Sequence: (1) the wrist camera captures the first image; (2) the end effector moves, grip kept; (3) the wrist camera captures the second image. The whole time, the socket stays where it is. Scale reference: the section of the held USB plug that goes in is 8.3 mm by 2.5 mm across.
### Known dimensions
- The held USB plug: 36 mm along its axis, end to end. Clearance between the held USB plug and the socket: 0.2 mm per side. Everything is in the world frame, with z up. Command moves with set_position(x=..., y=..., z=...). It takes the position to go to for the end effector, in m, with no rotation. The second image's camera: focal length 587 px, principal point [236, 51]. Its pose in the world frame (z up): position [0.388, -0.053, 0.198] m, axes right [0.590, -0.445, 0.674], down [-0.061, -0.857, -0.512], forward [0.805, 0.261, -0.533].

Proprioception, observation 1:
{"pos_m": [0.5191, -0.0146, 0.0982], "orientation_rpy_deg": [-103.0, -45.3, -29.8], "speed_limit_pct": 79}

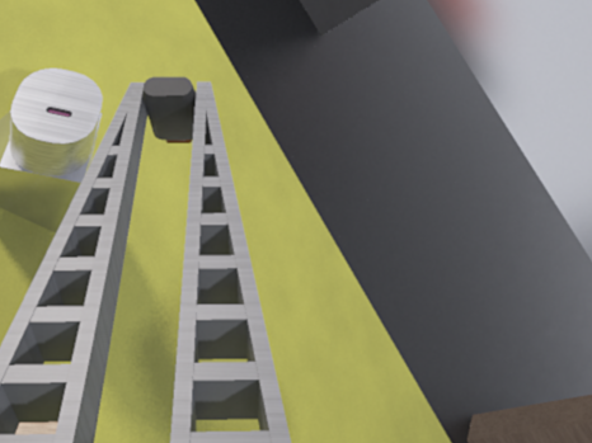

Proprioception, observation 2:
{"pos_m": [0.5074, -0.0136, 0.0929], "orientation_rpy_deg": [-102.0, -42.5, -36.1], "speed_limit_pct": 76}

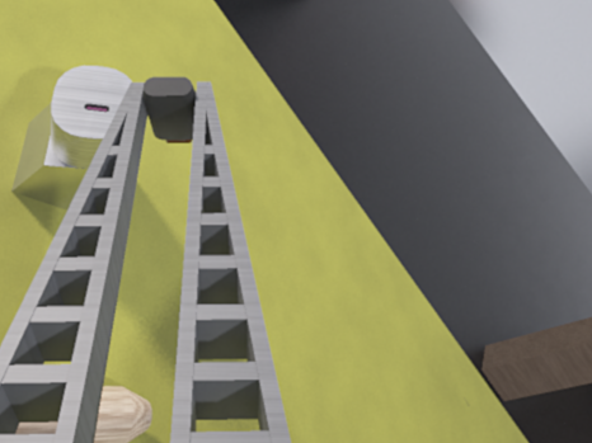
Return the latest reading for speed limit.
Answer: 76%

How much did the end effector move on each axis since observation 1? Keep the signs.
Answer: [-0.0117, 0.0010, -0.0053]

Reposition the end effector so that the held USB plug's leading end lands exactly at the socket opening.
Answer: set_position(x=0.5057, y=0.0117, z=0.0666)
